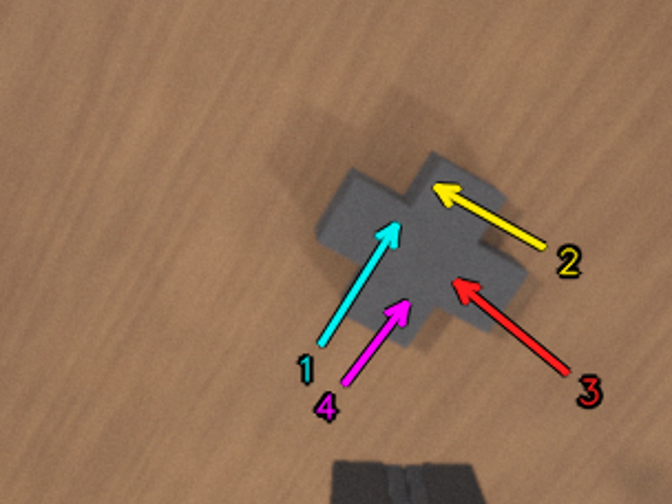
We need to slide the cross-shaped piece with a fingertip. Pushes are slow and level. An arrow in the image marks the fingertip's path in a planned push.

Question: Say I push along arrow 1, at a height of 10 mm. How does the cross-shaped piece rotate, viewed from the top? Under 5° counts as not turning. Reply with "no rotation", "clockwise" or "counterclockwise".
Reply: clockwise
